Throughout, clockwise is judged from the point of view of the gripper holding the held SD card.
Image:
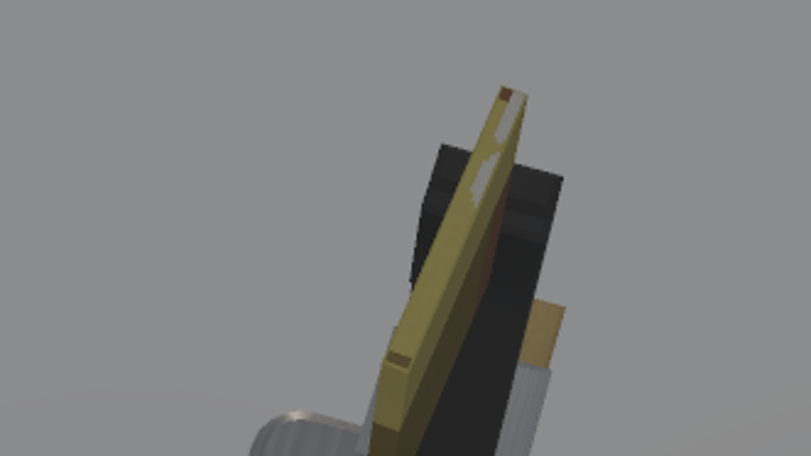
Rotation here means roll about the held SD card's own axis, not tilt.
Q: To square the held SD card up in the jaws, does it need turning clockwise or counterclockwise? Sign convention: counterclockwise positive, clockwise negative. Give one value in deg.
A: -6
